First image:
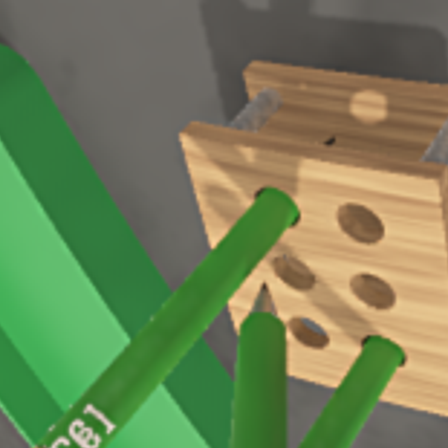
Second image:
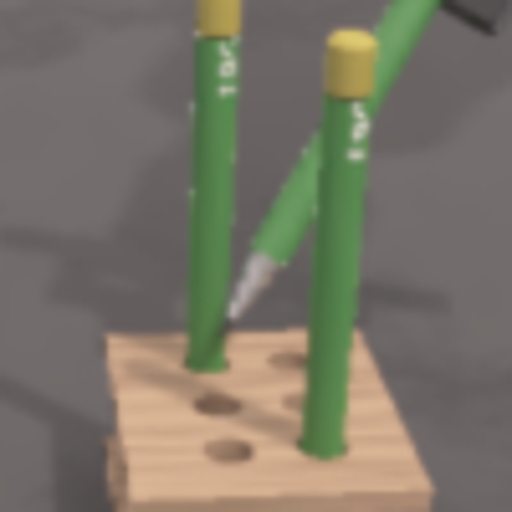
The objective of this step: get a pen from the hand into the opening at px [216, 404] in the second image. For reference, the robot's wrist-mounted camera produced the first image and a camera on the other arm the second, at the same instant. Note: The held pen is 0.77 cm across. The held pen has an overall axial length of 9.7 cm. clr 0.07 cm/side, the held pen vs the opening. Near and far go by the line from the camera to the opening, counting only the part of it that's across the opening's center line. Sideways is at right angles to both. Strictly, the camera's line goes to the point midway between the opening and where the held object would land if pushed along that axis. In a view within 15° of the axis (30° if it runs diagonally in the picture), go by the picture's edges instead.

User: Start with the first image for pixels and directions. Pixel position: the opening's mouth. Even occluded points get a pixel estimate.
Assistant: (292, 274)
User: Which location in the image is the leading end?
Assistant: (264, 283)
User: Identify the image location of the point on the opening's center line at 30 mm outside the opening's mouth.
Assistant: (209, 382)
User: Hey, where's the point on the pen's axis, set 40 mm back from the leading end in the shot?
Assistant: (260, 408)
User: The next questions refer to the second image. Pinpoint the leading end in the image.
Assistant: (220, 338)
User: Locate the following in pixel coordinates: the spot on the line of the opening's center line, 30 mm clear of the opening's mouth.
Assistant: (222, 254)
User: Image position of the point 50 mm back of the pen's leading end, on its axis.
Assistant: (358, 101)
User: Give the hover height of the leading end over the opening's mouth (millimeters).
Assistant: 10.2 mm
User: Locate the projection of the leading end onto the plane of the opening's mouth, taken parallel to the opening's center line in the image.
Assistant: (218, 386)
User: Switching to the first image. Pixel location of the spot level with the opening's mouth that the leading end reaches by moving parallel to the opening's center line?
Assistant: (292, 248)
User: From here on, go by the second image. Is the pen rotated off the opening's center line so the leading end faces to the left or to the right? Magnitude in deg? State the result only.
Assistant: Left, 28 deg
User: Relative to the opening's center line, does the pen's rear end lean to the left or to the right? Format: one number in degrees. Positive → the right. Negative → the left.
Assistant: 28
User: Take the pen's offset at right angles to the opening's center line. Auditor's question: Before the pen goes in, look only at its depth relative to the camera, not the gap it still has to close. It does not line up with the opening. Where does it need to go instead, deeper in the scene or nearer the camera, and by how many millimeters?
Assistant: Nearer the camera, 6.9 mm
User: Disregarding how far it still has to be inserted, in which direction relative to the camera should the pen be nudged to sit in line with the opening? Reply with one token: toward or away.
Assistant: toward
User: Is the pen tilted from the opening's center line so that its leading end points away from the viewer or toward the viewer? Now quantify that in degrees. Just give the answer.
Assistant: Toward, 22 deg
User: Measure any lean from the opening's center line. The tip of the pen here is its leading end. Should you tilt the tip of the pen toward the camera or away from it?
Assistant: away
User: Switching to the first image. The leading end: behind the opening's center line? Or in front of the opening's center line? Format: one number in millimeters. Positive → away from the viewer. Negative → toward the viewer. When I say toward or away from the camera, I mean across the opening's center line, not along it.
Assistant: -6.2
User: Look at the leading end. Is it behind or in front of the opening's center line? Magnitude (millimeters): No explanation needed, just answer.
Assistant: In front, 6.2 mm
